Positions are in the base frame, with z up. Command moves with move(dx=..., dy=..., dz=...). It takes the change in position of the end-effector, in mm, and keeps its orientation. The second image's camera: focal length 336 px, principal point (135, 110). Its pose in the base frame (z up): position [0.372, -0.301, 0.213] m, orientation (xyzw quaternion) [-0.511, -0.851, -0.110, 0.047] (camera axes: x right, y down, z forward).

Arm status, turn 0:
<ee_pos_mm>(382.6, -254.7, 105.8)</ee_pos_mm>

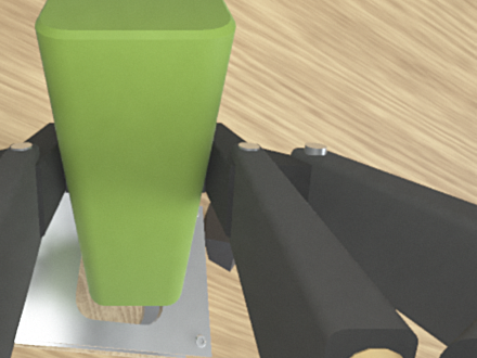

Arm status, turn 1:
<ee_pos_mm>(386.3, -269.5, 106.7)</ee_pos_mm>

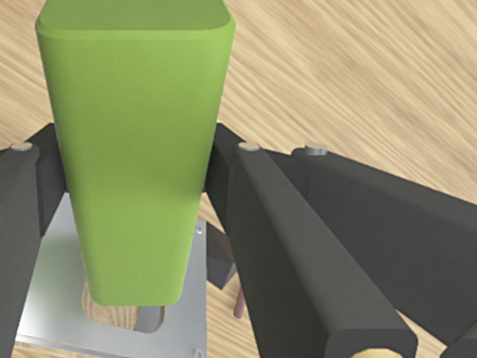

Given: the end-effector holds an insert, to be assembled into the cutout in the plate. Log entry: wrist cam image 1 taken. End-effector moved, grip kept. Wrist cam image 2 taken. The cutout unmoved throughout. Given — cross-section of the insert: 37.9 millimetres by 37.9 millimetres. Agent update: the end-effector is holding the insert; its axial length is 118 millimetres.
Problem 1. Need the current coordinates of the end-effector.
(386.3, -269.5, 106.7)
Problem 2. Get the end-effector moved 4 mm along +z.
move(dx=0.0, dy=0.0, dz=4.0)
